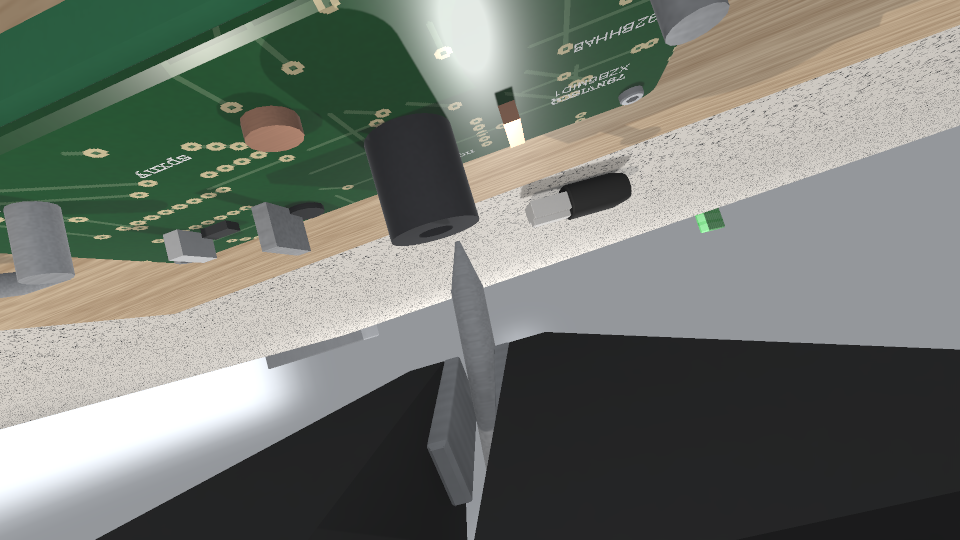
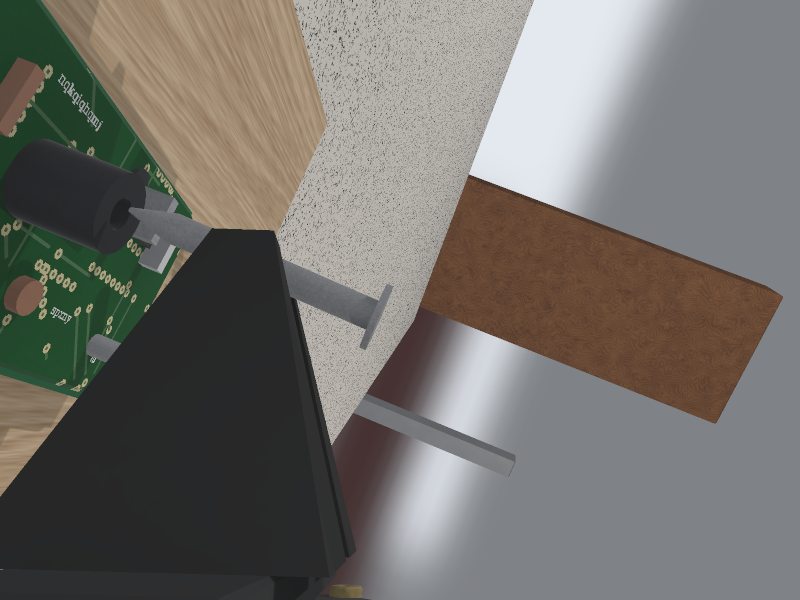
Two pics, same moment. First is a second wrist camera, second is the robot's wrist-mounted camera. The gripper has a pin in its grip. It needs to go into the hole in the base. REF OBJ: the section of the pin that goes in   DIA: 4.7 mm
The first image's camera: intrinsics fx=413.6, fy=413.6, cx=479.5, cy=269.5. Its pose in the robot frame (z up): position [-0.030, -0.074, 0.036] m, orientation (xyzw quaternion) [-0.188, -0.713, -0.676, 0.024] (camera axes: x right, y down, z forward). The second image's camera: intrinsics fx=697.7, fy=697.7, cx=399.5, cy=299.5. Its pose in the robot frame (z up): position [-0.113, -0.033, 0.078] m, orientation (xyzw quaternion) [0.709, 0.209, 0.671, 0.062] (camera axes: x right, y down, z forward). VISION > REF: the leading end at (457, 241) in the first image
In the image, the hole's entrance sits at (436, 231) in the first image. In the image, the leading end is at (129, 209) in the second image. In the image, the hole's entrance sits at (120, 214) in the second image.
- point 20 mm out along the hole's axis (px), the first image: (475, 365)
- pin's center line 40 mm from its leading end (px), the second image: (376, 316)
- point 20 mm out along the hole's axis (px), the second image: (239, 261)
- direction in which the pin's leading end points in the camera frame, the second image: [-0.92, -0.40, 0.01]
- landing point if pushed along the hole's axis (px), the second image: (116, 204)
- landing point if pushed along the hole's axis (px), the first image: (453, 226)
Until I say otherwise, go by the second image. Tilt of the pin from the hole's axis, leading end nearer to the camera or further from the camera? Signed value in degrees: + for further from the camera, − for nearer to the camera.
-5
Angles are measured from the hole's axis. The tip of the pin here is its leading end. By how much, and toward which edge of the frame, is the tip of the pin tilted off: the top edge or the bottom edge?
2° toward the top edge
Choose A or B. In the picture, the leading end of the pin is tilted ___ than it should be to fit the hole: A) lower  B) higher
B
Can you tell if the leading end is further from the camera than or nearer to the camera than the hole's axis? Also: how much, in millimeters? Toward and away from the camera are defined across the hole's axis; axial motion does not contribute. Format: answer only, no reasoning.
nearer, 2 mm
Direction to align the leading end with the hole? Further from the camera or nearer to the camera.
further
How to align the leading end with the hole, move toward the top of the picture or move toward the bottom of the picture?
down
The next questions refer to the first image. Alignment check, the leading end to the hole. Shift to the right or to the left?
left
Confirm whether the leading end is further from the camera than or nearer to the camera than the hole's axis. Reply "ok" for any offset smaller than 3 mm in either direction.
ok
